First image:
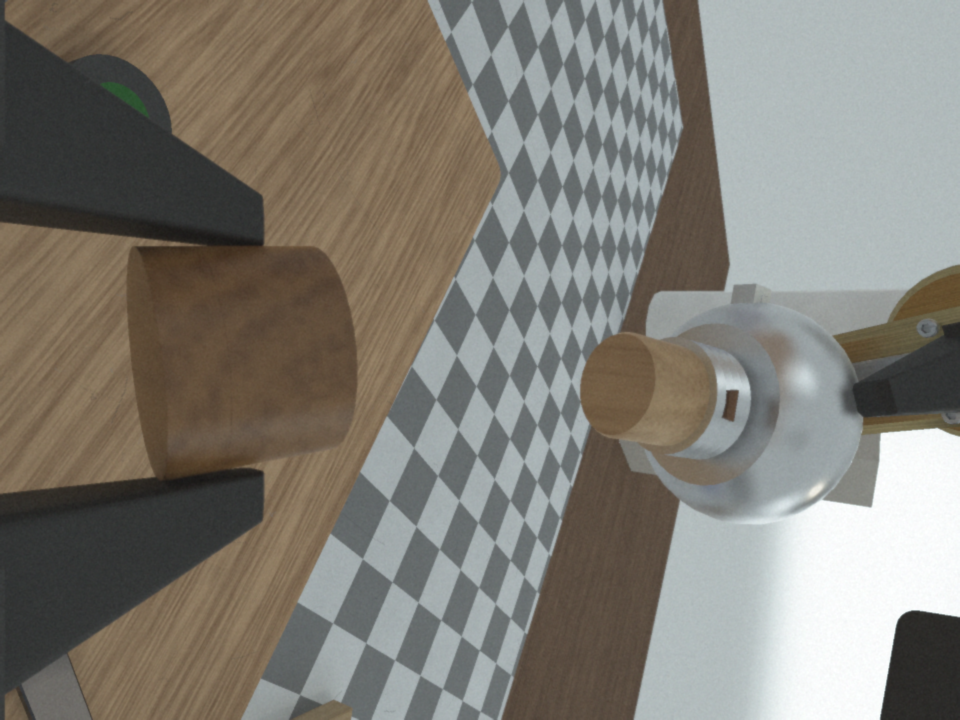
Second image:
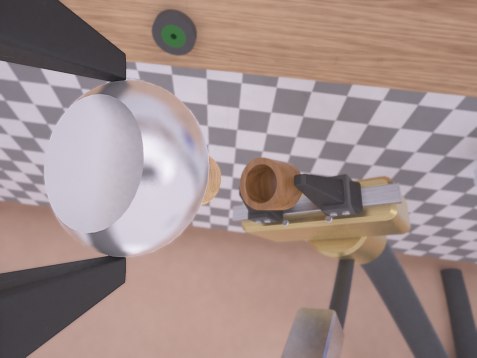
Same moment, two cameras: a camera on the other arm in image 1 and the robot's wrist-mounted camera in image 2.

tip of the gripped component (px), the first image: (615, 383)
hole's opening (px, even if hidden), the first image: (315, 348)
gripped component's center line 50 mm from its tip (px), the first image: (759, 415)
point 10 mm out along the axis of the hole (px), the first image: (373, 343)
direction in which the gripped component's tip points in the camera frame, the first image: [-0.84, -0.17, -0.52]
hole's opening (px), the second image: (259, 183)
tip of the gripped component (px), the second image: (199, 179)
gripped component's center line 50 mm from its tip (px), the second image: (106, 165)
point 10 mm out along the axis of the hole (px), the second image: (249, 182)
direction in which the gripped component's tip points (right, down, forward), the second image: [0.43, 0.08, 0.90]
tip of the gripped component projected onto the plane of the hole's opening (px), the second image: (278, 186)
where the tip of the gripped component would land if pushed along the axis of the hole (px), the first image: (332, 432)
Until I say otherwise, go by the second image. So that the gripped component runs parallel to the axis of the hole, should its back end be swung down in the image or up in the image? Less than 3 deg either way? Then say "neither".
neither
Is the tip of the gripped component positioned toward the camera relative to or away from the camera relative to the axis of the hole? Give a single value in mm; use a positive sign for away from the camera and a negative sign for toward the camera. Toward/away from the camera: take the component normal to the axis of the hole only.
-13.4
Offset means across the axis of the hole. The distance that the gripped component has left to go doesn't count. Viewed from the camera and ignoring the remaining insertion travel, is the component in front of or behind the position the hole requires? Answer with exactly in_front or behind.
in_front
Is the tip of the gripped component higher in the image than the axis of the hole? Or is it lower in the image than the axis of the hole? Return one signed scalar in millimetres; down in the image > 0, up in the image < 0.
0.8
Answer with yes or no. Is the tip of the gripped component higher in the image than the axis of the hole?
no
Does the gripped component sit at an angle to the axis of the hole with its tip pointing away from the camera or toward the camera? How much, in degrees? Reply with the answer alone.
away, 16 deg
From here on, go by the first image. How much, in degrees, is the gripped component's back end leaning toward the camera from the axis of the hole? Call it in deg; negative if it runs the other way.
0
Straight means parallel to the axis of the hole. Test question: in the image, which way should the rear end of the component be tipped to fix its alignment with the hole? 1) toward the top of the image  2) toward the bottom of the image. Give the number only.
1
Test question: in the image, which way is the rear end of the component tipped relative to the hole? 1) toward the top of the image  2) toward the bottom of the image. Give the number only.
2
